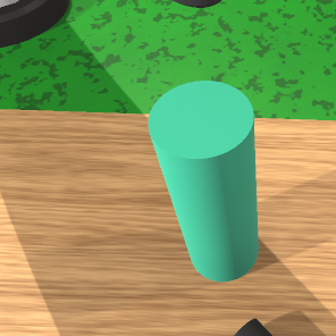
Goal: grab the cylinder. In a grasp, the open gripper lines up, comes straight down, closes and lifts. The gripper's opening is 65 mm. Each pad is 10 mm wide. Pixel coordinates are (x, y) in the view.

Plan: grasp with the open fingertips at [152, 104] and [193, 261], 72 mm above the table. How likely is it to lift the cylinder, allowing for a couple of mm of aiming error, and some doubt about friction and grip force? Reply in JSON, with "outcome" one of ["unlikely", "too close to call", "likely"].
{"outcome": "too close to call"}
